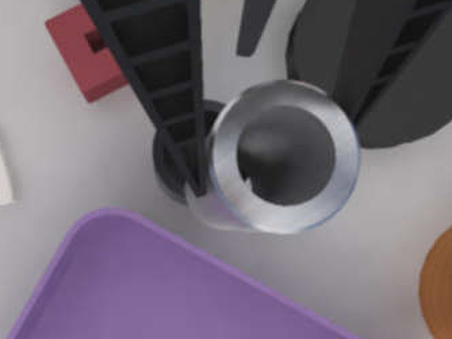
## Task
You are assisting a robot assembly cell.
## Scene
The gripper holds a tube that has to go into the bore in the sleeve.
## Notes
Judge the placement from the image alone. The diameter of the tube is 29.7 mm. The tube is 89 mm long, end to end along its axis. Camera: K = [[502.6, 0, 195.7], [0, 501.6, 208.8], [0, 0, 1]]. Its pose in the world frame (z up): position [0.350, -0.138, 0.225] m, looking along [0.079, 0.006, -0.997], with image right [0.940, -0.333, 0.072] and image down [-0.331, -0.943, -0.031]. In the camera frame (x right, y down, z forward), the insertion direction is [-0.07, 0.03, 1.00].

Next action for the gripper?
Move the tube 7.8 mm to the left and 14.1 mm toward the top of the picture. Then slide it straight in.

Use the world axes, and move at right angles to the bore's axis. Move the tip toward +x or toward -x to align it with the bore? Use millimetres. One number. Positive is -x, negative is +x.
2.6

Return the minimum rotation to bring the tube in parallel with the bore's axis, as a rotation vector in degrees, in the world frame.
[0, 0, 0]

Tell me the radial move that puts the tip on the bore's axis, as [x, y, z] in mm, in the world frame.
[-2.6, 15.8, 0.0]

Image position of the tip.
(225, 189)

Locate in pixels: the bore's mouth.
(204, 150)

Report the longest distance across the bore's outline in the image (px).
83 px

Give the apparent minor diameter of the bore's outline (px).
81 px

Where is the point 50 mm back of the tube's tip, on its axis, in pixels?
(249, 175)

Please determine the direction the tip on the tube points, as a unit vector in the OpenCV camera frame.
[-0.07, 0.03, 1.00]

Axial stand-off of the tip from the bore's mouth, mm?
Can't tell exactly when looking along the axis: roughly 0 to 5 mm. A side view would settle it.

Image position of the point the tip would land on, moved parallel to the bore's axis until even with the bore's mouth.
(225, 189)
